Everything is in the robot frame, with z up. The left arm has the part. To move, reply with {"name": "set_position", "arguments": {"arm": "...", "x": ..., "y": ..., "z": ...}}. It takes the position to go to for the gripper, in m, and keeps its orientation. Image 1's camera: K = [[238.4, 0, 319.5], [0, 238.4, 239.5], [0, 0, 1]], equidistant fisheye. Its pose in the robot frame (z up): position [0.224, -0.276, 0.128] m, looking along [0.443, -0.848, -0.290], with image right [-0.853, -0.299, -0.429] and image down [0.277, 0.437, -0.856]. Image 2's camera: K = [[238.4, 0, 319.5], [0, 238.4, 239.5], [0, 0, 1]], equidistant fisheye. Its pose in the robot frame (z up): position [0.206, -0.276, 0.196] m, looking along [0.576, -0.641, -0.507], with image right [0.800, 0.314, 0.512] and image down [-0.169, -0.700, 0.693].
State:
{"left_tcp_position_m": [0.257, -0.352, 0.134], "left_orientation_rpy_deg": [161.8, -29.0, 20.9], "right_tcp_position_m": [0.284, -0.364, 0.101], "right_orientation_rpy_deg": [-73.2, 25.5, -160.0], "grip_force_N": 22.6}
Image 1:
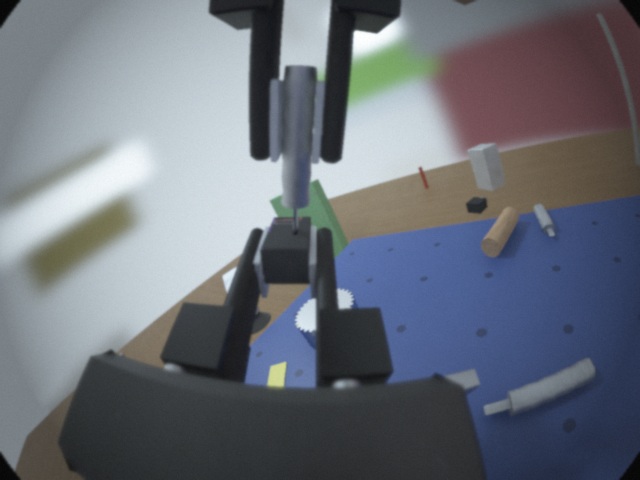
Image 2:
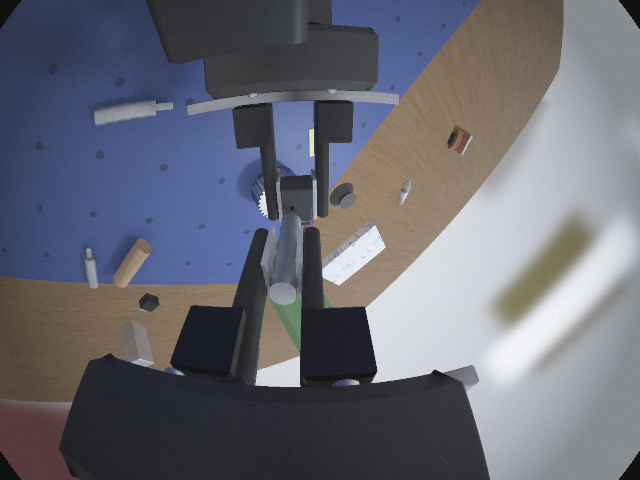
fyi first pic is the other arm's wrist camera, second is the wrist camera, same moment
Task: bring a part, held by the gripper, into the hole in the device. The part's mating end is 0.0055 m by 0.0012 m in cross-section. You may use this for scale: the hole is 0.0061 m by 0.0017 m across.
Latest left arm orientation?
[161.8, -29.0, 20.9]
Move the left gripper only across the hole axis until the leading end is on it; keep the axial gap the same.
{"name": "set_position", "arguments": {"arm": "left", "x": 0.257, "y": -0.351, "z": 0.134}}
